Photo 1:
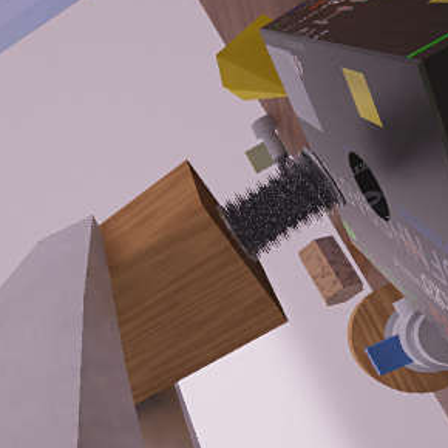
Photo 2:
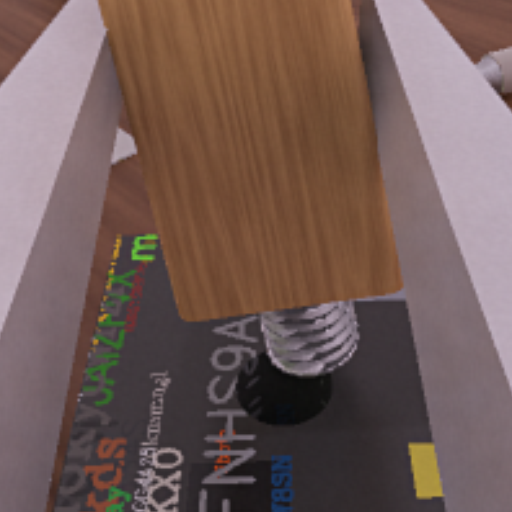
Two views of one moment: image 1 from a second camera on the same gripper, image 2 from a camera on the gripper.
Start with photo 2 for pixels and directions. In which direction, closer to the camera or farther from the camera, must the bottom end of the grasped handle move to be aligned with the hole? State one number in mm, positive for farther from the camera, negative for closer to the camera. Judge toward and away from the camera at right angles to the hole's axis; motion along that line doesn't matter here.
-2.8
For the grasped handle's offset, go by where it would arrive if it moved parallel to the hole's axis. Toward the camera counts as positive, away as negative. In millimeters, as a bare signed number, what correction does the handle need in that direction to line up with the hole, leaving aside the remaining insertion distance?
2.8
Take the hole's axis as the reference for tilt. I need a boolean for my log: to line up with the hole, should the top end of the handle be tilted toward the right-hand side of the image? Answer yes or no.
yes
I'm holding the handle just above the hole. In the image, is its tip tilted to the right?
Yes
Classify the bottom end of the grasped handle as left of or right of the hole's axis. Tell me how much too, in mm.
5.5 mm right
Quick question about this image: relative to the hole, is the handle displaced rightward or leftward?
It's displaced rightward.
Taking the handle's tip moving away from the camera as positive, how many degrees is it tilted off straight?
-2°
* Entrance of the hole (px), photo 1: (368, 186)
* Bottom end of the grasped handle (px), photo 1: (326, 175)
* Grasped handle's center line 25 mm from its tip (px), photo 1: (226, 240)
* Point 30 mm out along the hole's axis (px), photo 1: (237, 253)
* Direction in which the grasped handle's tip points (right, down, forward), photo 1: [0.79, -0.53, -0.31]
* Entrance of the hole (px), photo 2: (284, 385)
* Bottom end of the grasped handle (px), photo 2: (313, 343)
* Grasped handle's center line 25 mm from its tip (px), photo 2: (286, 223)
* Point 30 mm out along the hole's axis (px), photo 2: (272, 244)
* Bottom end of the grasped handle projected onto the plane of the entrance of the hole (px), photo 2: (315, 370)
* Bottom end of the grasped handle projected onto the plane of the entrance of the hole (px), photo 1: (354, 161)
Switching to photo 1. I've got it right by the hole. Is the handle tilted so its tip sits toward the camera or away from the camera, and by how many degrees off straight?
Tip toward the camera, 4°
